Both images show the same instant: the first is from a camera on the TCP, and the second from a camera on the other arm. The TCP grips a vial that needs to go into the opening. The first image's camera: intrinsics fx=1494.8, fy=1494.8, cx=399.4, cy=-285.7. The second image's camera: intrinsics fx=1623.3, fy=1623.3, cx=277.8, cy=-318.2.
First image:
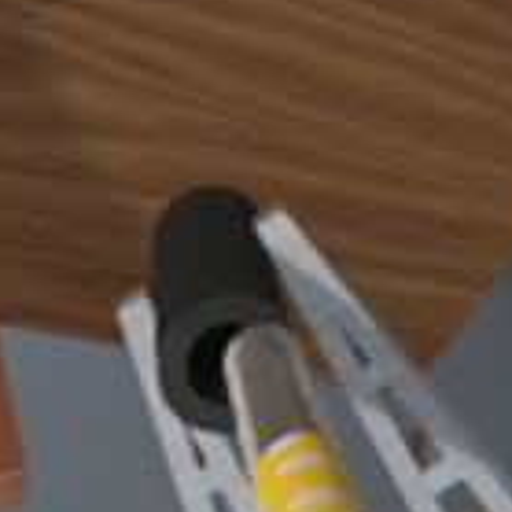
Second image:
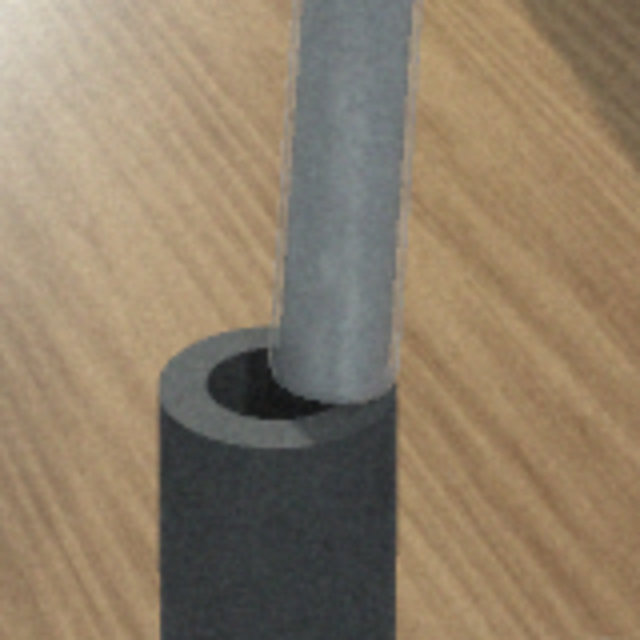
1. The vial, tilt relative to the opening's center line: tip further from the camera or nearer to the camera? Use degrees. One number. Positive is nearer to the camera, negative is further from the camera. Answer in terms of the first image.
-7
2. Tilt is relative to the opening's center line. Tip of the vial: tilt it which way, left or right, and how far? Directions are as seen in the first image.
2° to the right
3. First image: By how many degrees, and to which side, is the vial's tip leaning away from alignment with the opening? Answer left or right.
2 degrees, left
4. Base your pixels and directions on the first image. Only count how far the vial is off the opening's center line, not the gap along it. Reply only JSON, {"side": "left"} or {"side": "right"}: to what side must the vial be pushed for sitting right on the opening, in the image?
{"side": "left"}
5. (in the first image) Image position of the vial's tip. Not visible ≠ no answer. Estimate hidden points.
(262, 360)
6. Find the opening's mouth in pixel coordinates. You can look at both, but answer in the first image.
(227, 364)
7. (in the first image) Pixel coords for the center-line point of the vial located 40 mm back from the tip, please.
(308, 506)
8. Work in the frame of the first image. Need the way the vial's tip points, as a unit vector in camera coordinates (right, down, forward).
[-0.19, 0.09, 0.98]
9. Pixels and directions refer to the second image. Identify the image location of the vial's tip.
(332, 377)
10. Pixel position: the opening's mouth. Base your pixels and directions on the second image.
(277, 382)
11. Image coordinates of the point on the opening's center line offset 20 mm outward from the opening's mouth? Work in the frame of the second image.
(276, 96)
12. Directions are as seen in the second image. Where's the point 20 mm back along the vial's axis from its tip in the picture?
(352, 80)
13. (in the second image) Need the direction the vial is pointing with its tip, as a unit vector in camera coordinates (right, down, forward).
[-0.07, 1.00, -0.02]
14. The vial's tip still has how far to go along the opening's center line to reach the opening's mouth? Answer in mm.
1 mm
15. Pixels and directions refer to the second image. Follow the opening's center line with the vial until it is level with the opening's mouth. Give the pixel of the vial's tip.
(332, 392)
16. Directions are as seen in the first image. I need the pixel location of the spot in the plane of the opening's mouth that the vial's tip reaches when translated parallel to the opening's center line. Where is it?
(261, 356)
